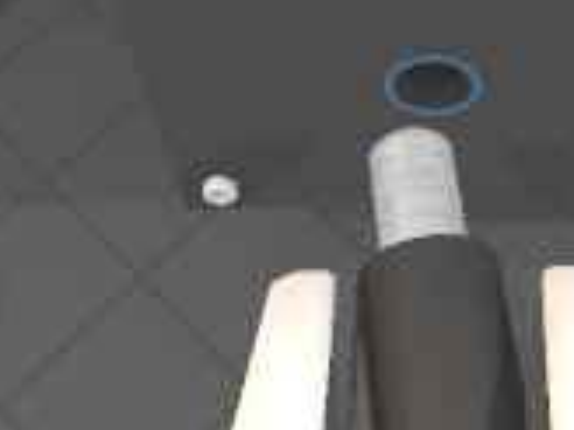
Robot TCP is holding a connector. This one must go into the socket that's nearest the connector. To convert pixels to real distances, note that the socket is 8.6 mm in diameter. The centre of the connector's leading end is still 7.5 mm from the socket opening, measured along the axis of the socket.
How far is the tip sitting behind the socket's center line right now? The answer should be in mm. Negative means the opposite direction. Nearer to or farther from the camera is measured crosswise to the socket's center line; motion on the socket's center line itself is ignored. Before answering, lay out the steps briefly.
Tip at (408, 143), socket at (432, 86)
Gap along the axis ≈ 7.5 mm
Pushed straight in, it lands at (410, 80)
Its miss has a component of 4.9 px toward the viewer
Scale that way ≈ 5.62 px/mm
Offset = 4.9 / 5.62 = 0.9 mm
Final answer: -0.9
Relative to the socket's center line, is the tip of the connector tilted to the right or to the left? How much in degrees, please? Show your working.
Tip at (408, 143)
20 mm back along its center line: (437, 336)
If it were straight, that would be at (404, 340)
The difference has a component of 32.8 px to the right
At about 11.13 px/mm, that's 32.8 / 11.13 = 2.9 mm
Its back end leans asin(2.9 / 20) = 8° that way, so its tip points to the left
Final answer: left, 8 degrees
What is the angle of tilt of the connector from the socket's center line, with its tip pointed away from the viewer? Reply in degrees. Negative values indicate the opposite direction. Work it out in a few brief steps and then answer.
If it were straight, the connector would be seen about 57° from end-on
It's seen about 57° from end-on
Its back end leans 57 - 57 = 0°
Final answer: 0
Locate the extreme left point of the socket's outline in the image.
(392, 85)
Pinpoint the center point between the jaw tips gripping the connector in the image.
(439, 284)
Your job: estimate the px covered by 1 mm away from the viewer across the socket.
5.6
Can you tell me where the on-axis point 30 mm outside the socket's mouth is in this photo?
(431, 373)
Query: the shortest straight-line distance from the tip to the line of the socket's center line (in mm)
2.6 mm
